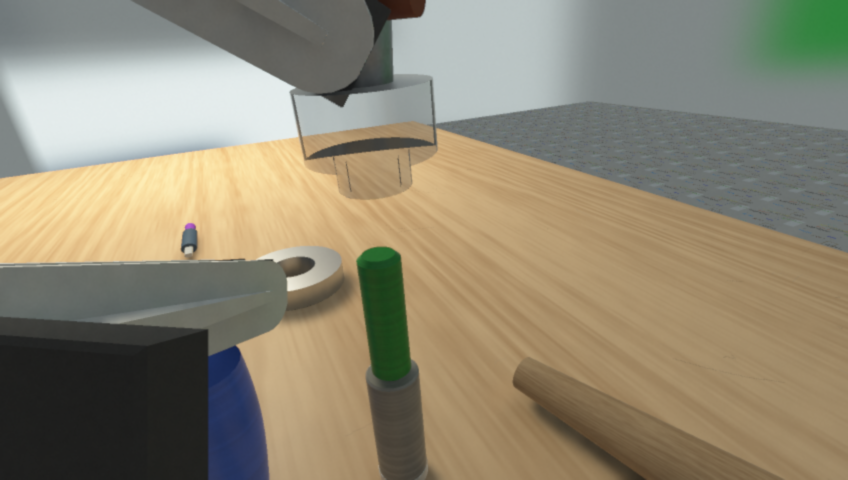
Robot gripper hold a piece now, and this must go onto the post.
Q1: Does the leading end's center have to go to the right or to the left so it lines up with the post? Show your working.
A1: Leading end at [375, 186], post at [378, 253]
Gap along the axis ≈ 17.7 mm
Pushed straight on, it lands at [383, 250]
Its miss has a component of 5.3 px to the right
Scale that way ≈ 3.81 px/mm
Offset = 5.3 / 3.81 = 1.4 mm
So: left
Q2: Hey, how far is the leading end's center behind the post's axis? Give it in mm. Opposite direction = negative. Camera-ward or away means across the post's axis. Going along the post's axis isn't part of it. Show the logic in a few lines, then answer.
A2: Leading end at [375, 186], post at [378, 253]
Gap along the axis ≈ 17.7 mm
Pushed straight on, it lands at [383, 250]
Its miss has a component of 2.8 px away from the viewer
Scale that way ≈ 1.62 px/mm
Offset = 2.8 / 1.62 = 1.7 mm
So: +1.7
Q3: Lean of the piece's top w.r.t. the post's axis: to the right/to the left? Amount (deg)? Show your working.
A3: Leading end at [375, 186]
20 mm back along its center line: [364, 103]
If it were straight, that would be at [366, 103]
The difference has a component of 1.8 px to the left
At about 4.38 px/mm, that's 1.8 / 4.38 = 0.4 mm
Its top leans asin(0.4 / 20) = 1° that way, so its leading end points to the right
So: left, 1 deg
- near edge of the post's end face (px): [378, 261]
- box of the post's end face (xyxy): [361, 246, 395, 261]
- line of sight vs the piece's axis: 71 deg
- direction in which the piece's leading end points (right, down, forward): [0.08, 0.89, 0.45]
